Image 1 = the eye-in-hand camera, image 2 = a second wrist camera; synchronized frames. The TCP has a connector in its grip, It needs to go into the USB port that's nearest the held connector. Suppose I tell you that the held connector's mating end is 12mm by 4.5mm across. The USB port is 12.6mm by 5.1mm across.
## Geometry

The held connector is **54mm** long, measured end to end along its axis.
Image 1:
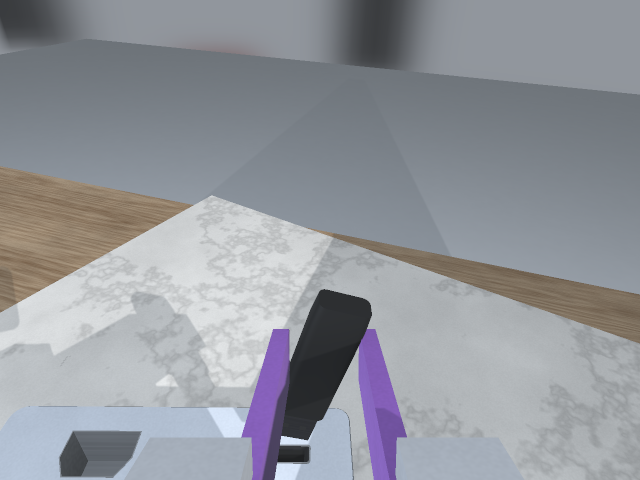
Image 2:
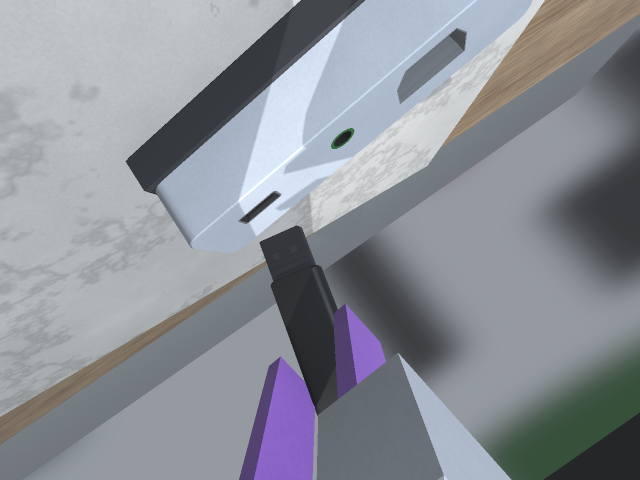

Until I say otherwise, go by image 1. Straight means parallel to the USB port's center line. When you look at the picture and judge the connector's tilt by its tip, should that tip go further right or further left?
The tip should go further right.
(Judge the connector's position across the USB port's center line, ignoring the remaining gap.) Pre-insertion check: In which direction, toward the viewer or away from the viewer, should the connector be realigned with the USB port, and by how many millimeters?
Toward the viewer, 2.1 mm
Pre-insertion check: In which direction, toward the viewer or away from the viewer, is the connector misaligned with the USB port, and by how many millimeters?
Away from the viewer, 2.1 mm
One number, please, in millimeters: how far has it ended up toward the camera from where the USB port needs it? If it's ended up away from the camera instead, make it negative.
-2.1 mm
